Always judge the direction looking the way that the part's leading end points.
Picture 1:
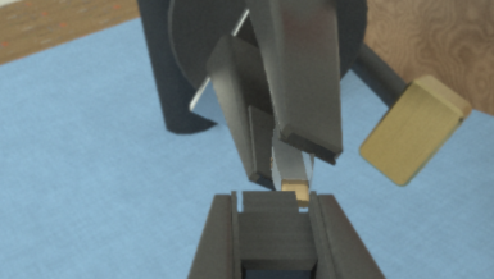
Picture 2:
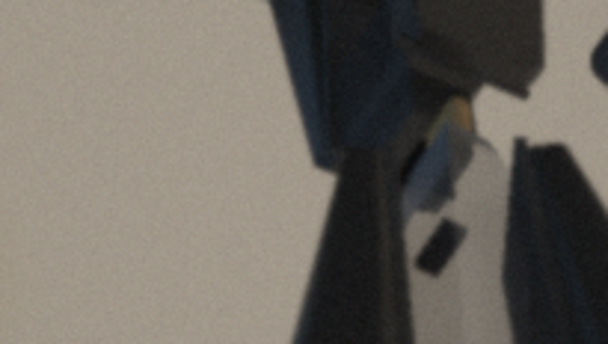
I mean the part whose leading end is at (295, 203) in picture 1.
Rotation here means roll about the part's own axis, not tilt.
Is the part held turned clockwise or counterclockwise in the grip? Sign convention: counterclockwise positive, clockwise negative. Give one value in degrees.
-29

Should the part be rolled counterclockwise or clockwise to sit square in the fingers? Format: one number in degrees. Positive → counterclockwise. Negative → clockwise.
+29
